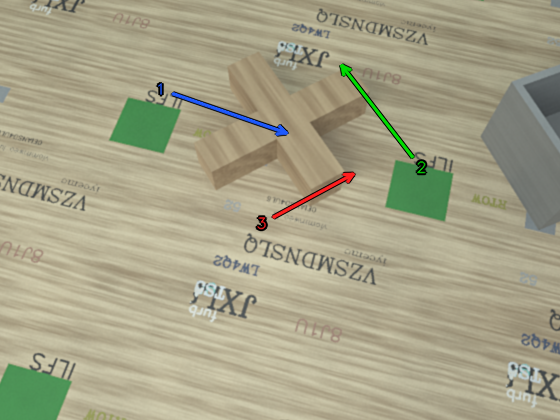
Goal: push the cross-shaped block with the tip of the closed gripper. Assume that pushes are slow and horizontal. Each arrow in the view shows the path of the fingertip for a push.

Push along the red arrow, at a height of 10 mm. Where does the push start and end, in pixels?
From (273, 216) to (352, 174)

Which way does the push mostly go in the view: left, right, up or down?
right

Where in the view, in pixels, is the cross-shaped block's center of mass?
(283, 127)

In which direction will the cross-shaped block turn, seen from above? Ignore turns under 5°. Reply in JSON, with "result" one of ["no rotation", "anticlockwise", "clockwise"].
{"result": "anticlockwise"}
